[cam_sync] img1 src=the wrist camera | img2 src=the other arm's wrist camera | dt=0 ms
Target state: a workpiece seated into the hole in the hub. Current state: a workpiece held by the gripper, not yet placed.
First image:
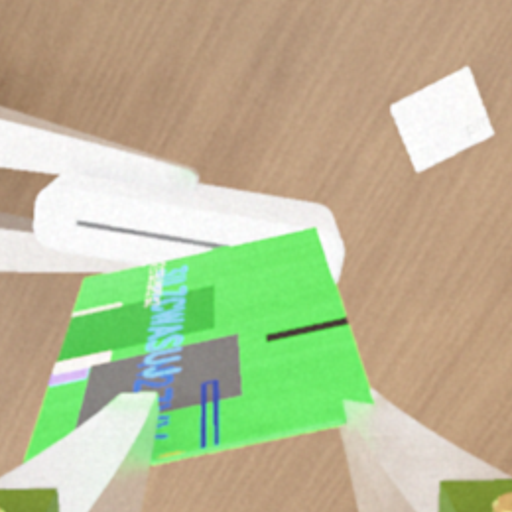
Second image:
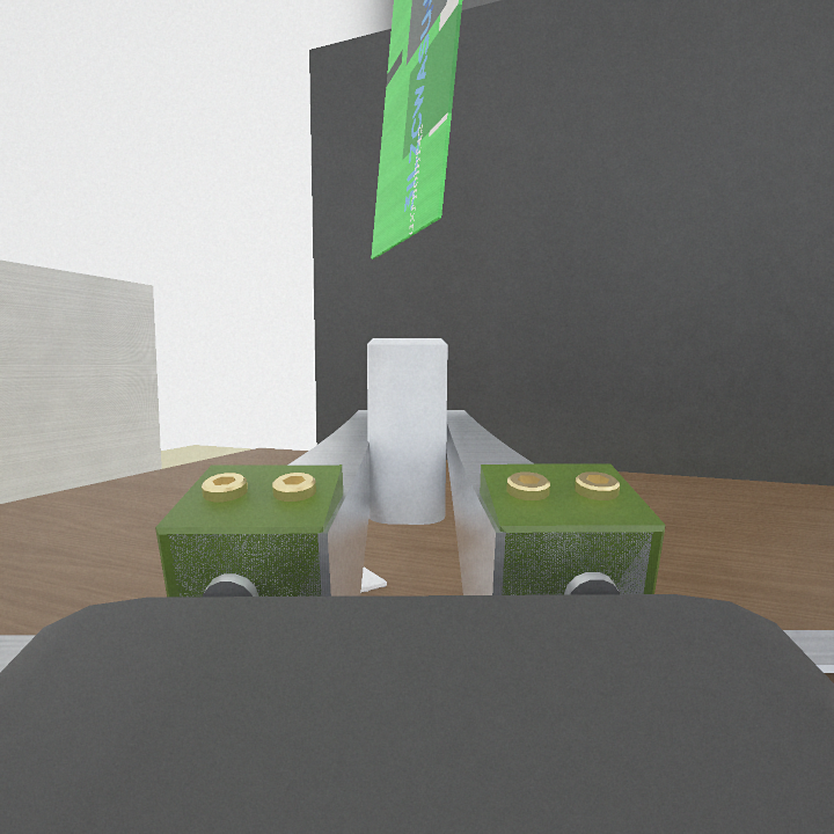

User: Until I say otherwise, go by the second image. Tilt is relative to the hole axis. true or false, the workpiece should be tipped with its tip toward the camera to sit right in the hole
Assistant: false

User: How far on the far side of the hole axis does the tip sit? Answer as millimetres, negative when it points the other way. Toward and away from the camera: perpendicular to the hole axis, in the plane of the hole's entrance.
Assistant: 5.3

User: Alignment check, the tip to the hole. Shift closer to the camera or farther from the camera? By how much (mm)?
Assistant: closer, 5.3 mm

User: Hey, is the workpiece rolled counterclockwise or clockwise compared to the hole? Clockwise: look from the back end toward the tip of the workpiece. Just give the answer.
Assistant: counterclockwise

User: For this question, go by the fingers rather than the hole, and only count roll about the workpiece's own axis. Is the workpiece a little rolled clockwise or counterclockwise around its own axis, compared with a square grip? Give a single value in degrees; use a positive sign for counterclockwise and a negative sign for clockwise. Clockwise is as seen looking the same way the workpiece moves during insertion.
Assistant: 12

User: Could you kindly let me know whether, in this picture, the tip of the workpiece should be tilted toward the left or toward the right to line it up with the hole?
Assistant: The tip should be tilted toward the right.

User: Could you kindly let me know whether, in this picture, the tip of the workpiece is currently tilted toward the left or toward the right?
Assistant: The tip is tilted toward the left.
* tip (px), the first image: (200, 253)
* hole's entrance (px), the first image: (183, 241)
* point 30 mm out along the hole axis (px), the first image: (173, 272)
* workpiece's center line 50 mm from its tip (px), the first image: (197, 347)
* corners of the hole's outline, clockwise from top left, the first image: (77, 219), (288, 255), (287, 261), (77, 227)
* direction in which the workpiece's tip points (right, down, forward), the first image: [-0.04, -0.49, 0.87]
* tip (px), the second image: (400, 242)
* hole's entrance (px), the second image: (413, 339)
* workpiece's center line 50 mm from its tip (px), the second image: (418, 44)
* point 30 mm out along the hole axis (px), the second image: (414, 219)
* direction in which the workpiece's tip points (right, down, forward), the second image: [-0.10, 0.99, 0.08]
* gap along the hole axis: 25.4 mm
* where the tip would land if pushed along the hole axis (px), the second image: (399, 339)
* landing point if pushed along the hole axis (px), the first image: (205, 229)

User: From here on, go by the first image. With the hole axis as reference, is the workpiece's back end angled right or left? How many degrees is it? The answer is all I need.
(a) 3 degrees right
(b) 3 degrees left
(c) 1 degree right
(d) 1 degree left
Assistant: a
